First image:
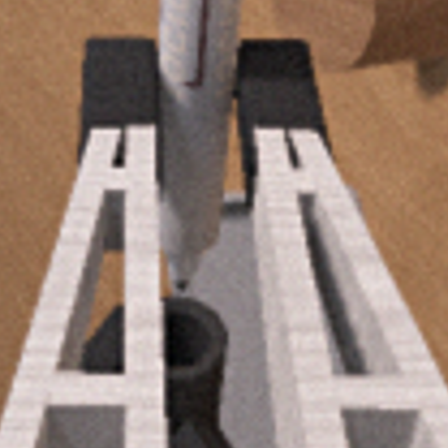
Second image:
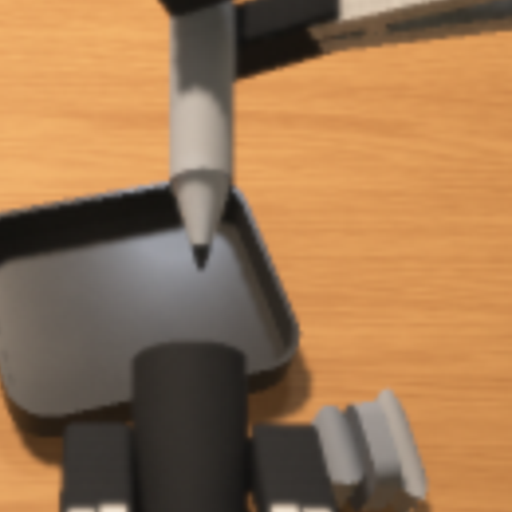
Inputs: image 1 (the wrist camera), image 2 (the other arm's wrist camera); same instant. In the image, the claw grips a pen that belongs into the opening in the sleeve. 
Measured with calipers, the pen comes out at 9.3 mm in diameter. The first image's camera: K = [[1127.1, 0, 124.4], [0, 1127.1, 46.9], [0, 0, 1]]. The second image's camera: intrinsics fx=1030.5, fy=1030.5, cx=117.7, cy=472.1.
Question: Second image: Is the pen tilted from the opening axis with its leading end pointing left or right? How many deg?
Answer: Left, 1.2 degrees
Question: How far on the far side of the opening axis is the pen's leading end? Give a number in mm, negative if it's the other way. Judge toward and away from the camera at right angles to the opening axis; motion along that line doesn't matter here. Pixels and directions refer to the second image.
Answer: -1
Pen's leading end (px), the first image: (181, 289)
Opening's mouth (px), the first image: (176, 334)
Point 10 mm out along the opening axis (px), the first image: (179, 291)
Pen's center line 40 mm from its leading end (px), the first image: (196, 77)
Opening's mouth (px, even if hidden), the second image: (188, 358)
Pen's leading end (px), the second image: (201, 269)
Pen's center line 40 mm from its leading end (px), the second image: (202, 13)
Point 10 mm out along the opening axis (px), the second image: (187, 290)
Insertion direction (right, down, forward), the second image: [0.00, 0.98, -0.22]
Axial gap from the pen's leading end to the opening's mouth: 13 mm
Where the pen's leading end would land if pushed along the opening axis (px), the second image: (202, 356)
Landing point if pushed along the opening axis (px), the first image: (177, 345)
